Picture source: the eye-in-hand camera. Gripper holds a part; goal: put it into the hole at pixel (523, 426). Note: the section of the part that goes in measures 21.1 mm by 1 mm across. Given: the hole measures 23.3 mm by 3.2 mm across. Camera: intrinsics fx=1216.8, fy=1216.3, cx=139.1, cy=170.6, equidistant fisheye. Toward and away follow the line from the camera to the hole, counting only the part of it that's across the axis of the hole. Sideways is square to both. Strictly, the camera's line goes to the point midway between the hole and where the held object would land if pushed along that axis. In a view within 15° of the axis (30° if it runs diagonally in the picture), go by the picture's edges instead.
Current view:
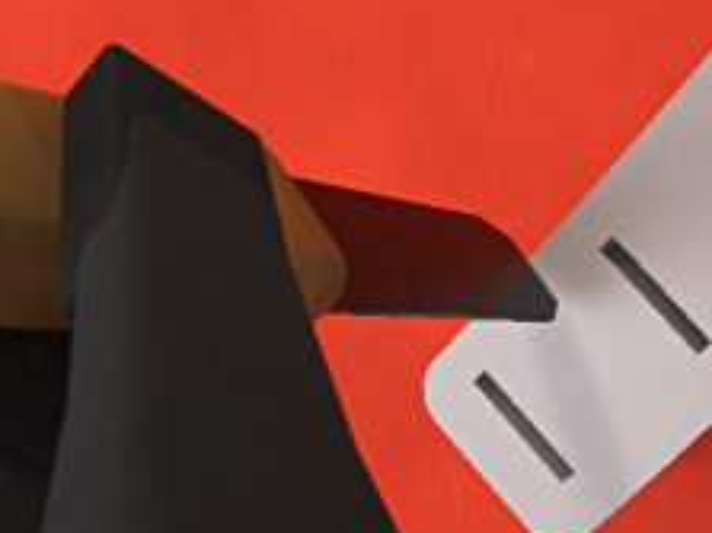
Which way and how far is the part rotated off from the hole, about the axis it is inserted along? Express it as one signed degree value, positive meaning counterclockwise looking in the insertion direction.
-4°
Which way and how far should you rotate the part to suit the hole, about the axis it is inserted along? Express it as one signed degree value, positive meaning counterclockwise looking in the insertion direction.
+4°
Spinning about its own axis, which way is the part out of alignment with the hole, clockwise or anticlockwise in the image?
It's out clockwise.
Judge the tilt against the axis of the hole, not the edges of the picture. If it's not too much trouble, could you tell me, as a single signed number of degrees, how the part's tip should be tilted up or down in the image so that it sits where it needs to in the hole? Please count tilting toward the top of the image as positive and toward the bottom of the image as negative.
+10°
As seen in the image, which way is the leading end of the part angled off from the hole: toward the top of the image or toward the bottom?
bottom
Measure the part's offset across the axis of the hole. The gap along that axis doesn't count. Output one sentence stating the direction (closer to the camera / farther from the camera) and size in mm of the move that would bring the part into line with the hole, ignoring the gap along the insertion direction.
Move it 14.6 mm farther from the camera.
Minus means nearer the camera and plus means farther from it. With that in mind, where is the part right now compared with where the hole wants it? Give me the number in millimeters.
-14.6 mm
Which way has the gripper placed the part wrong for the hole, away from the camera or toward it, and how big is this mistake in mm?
Toward the camera, 14.6 mm.
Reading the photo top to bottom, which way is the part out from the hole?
Toward the top
